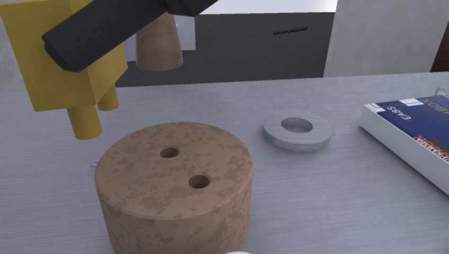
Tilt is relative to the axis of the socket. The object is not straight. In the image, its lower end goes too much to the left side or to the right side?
right
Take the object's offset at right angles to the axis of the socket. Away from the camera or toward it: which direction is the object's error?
Toward the camera.
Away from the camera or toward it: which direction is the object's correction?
Away from the camera.
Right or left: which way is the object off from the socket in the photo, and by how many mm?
Left, 27.3 mm
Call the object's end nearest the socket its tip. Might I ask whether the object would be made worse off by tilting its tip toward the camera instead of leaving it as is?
Yes
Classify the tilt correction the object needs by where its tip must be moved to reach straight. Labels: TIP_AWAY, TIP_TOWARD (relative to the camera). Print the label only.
TIP_AWAY
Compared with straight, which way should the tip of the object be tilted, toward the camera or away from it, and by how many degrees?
Away from the camera, 9°
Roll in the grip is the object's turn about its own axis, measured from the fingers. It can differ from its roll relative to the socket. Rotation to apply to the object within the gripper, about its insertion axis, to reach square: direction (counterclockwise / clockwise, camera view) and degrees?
counterclockwise, 16°
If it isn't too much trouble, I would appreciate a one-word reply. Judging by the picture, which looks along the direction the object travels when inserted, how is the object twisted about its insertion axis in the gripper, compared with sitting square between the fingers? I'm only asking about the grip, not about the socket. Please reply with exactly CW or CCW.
CW
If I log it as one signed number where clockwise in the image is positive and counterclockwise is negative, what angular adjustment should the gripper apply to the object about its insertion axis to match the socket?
-31°
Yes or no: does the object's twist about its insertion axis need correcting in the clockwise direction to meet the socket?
No
